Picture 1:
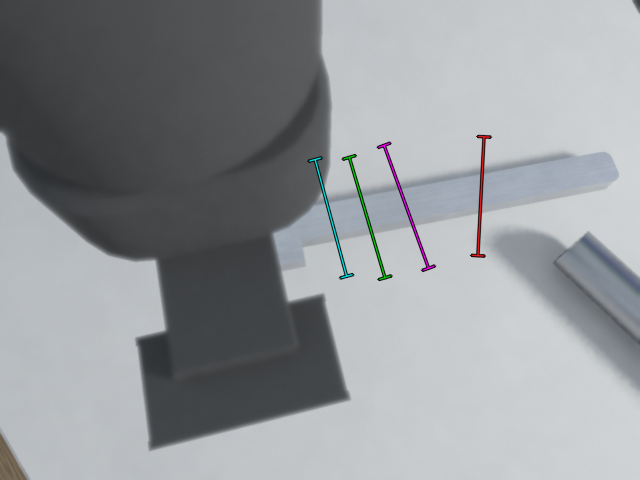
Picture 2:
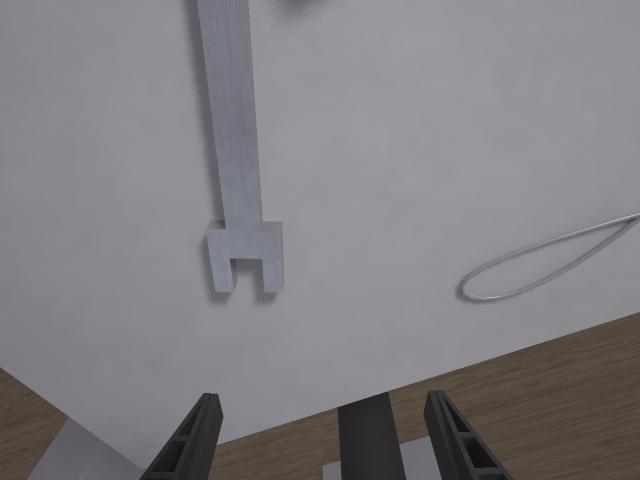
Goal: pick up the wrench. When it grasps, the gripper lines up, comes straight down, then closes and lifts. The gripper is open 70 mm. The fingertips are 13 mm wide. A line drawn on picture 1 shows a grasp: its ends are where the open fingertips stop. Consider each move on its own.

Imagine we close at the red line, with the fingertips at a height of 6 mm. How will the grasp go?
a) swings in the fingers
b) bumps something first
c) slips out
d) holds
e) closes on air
a

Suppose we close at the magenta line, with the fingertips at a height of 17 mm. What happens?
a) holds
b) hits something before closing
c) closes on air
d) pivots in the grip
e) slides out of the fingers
c
